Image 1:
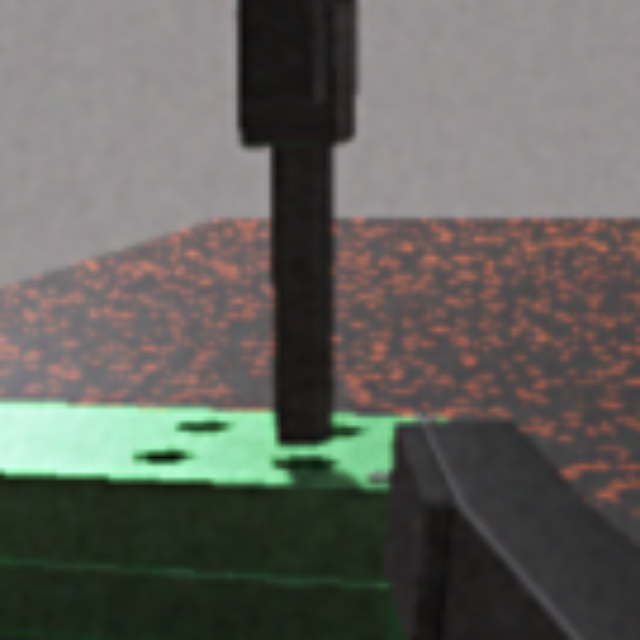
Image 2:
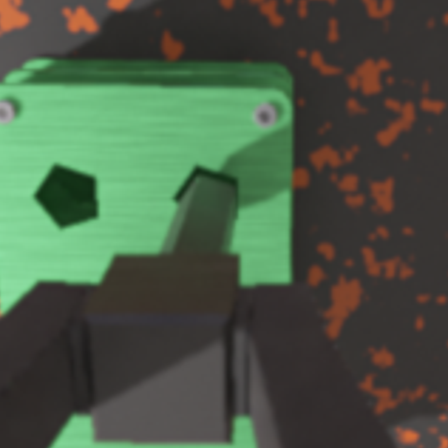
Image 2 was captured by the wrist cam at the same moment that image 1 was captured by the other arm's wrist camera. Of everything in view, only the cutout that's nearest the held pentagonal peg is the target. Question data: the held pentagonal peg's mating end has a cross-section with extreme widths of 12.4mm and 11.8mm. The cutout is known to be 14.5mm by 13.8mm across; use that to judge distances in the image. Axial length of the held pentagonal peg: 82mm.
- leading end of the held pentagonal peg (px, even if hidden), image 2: [209, 204]
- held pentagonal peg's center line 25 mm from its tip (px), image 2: [199, 242]
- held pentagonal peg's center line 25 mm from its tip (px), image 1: [300, 315]
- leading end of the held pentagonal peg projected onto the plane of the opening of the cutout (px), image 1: [302, 463]
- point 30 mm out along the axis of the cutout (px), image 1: [301, 310]
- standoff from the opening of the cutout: 4.2 mm
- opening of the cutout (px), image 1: [303, 462]
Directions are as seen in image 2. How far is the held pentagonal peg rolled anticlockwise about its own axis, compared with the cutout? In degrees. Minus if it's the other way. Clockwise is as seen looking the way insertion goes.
0
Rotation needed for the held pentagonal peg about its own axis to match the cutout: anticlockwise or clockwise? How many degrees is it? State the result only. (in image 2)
0 deg
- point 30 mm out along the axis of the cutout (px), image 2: [195, 243]
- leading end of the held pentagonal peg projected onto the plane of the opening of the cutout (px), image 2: [211, 198]
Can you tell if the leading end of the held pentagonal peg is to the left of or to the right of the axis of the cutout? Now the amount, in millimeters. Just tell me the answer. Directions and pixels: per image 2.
0.6 mm right
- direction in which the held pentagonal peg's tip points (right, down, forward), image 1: [0.03, 0.97, 0.25]
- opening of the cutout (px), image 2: [208, 198]
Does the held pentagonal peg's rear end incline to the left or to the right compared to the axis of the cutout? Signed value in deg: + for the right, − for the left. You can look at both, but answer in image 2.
0
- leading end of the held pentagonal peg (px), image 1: [302, 442]
